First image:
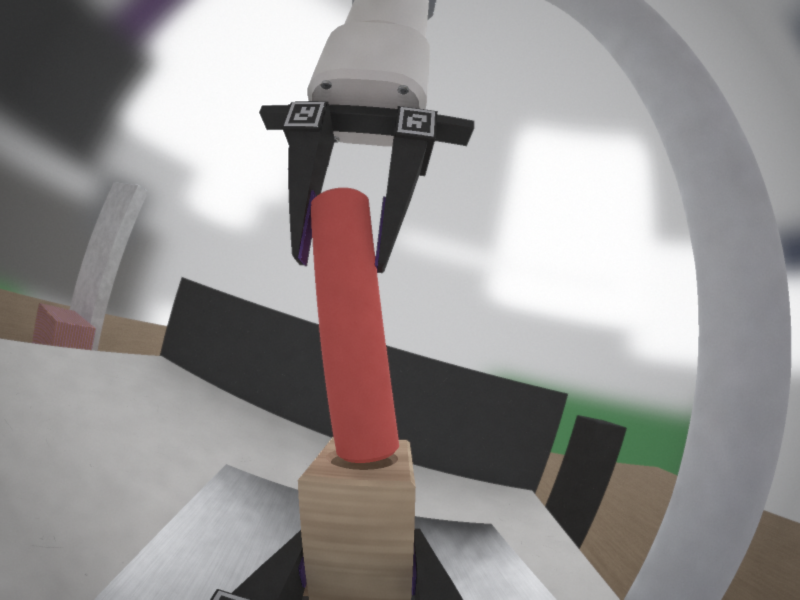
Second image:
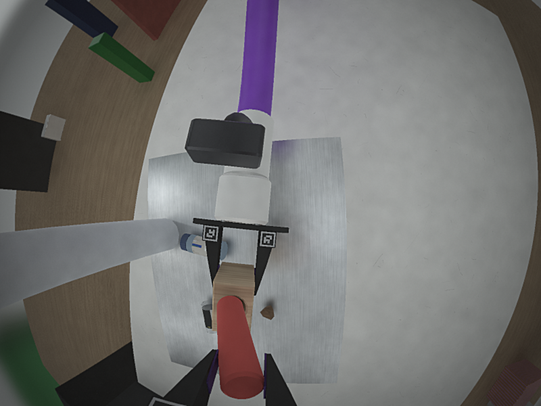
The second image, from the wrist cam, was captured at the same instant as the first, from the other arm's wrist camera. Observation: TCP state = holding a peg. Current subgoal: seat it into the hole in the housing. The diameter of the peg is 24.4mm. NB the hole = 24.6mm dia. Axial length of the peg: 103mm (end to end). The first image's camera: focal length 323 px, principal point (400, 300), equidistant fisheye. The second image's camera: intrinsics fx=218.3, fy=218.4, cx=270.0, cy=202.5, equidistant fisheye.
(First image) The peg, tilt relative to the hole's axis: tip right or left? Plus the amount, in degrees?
8.4° right
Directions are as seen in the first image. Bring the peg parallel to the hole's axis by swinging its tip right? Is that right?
No
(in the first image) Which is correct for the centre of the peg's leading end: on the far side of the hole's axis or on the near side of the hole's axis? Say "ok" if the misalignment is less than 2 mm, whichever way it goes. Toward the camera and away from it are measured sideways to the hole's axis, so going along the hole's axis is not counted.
Near side
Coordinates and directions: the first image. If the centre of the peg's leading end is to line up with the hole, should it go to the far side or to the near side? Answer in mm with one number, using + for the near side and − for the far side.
-3.7
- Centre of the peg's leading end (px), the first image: (368, 453)
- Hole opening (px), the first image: (361, 457)
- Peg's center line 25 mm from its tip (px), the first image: (359, 391)
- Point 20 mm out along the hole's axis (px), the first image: (362, 409)
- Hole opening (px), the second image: (232, 308)
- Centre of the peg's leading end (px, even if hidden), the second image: (229, 306)
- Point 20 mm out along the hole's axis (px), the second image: (231, 318)
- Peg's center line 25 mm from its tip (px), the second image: (231, 319)
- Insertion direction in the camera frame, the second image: [-0.09, -0.01, 1.00]
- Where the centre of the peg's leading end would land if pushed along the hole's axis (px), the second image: (229, 304)
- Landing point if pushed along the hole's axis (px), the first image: (368, 460)
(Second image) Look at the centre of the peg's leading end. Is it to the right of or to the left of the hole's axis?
Left
